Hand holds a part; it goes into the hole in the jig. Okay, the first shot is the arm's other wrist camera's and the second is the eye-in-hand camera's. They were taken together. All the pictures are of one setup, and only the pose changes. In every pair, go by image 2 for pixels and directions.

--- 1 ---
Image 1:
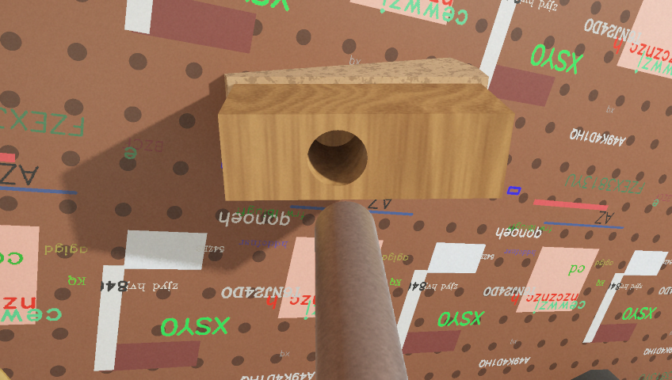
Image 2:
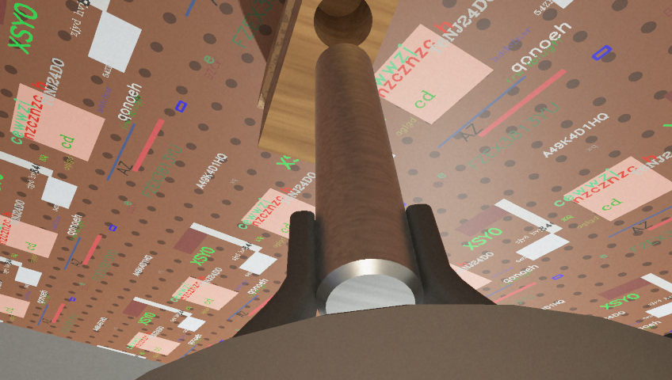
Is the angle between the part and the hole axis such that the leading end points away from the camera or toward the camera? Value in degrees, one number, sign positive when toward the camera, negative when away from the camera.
0
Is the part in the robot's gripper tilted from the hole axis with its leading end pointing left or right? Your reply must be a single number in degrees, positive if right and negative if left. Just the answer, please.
0

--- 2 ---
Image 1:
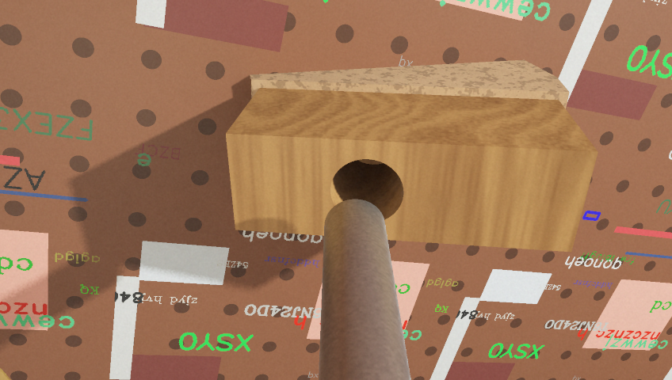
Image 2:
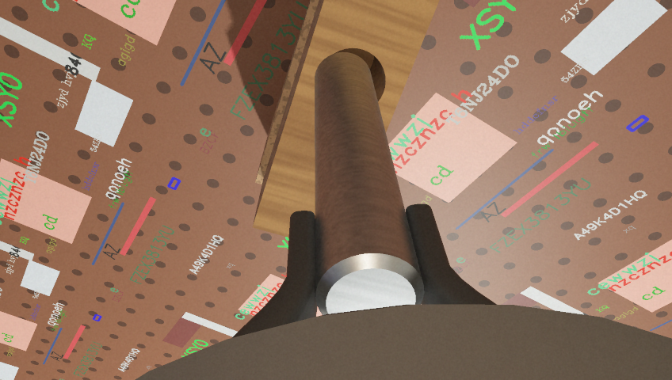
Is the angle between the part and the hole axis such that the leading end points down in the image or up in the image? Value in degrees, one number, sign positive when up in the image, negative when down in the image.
7
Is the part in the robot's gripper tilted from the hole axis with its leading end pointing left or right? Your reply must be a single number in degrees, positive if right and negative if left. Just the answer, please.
-1

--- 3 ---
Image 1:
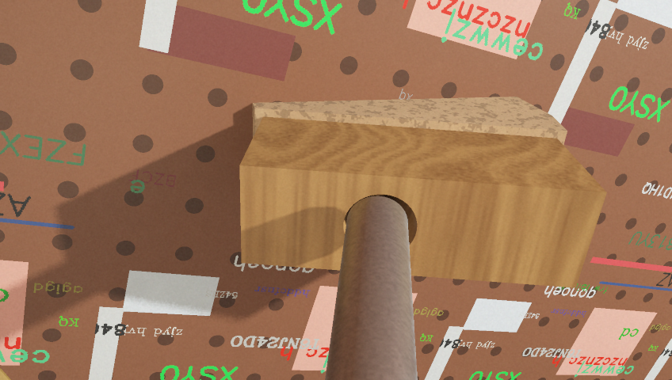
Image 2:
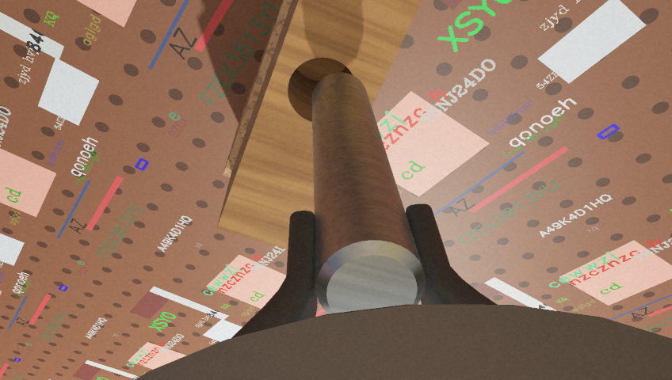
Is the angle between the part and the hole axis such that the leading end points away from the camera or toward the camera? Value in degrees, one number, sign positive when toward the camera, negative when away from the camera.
-3
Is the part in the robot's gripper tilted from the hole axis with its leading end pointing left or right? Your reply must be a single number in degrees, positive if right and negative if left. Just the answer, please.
-1

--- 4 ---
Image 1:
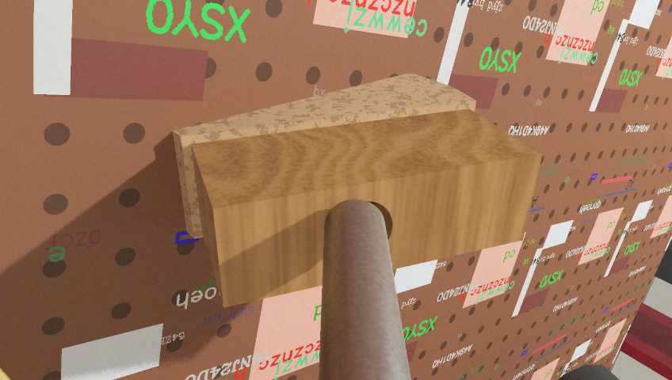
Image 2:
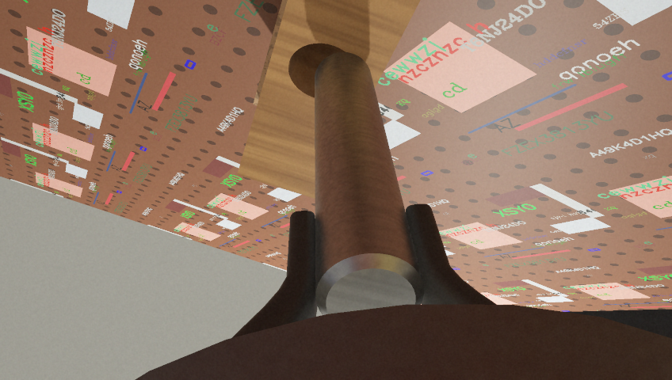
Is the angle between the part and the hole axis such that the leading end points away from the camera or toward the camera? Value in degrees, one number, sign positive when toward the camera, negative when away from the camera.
-20
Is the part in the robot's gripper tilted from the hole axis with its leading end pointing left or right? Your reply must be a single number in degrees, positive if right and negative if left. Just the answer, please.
-6

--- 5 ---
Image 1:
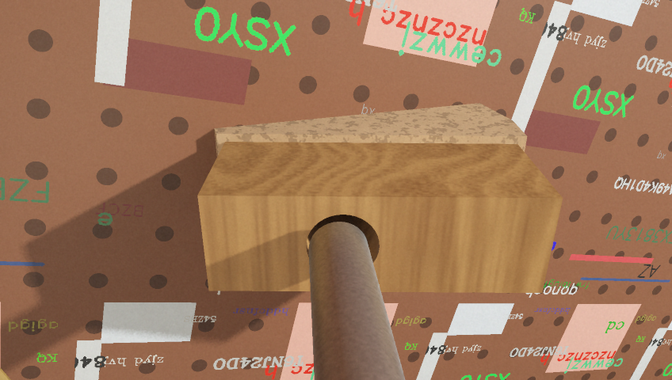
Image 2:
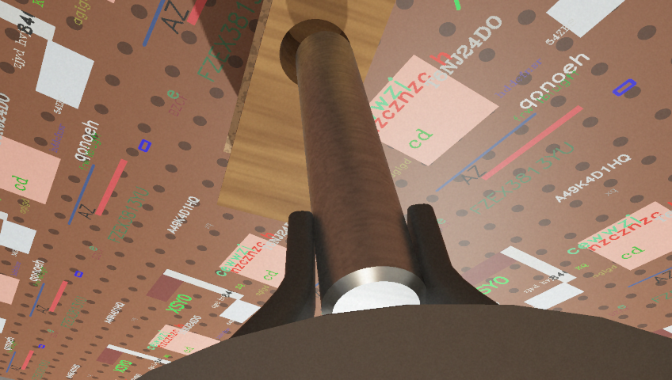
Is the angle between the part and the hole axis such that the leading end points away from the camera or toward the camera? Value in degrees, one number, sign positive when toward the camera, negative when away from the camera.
5
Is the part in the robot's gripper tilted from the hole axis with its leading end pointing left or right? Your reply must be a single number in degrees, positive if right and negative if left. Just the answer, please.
-4

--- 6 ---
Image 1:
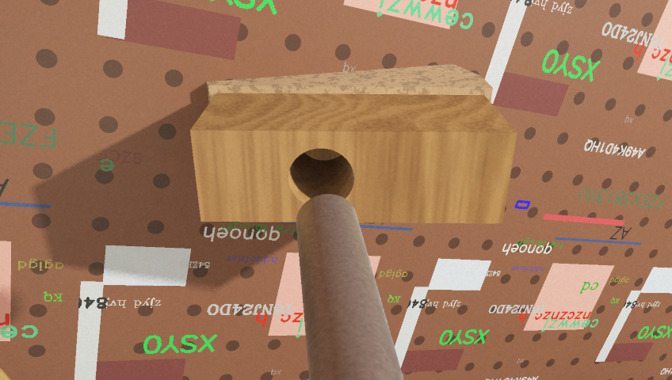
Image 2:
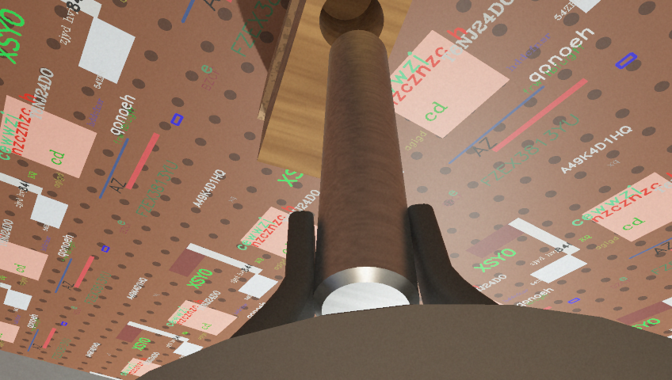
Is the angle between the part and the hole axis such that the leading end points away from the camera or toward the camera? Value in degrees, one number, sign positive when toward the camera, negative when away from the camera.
5
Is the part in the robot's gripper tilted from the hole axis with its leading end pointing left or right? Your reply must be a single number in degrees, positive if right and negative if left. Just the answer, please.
4
